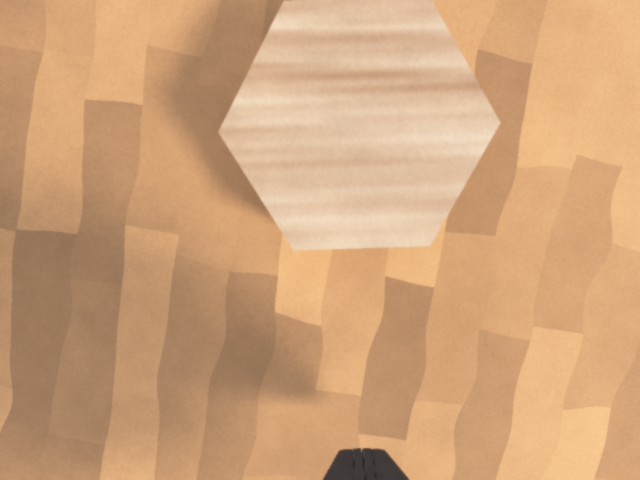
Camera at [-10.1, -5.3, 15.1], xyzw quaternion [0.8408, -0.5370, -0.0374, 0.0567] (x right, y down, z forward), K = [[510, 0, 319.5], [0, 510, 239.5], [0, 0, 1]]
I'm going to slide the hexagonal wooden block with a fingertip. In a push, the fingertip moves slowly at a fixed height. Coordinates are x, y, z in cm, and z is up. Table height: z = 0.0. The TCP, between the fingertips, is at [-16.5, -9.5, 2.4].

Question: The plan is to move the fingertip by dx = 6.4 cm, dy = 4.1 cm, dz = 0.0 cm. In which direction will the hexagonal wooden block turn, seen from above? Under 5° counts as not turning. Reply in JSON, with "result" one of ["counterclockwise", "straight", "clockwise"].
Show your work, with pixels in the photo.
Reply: The push goes from [361, 455] to [323, 171].
In the photo, it goes mostly up.
The center of mass is at [354, 132].
The push's line passes left of the center of mass.
Pushing up, left of the center of mass, turns it clockwise.
Answer: {"result": "clockwise"}

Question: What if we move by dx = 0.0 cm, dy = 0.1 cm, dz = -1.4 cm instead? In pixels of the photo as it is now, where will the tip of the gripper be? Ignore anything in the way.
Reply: [353, 427]
